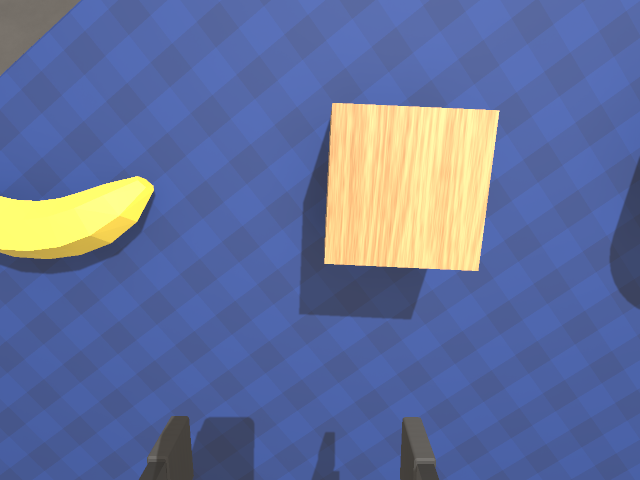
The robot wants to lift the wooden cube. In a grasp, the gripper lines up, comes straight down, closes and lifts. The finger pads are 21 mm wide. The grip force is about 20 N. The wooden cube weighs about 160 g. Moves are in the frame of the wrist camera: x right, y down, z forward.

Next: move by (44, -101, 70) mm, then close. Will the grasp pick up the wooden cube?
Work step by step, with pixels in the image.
Open fingertips: (322, 178) and (461, 177)
Their height above the table: 21 mm
Way in: clear.
The fingers overlap it by 44 mm from their tips.
Width at the pads: 65 mm
Once gripped, the pads press on it head-on.
Weight: about 160 g
Center of mass: (394, 184), 3 mm horizontally from the middle of where it's gripped
The pads can hold that.
Answer: Yes.
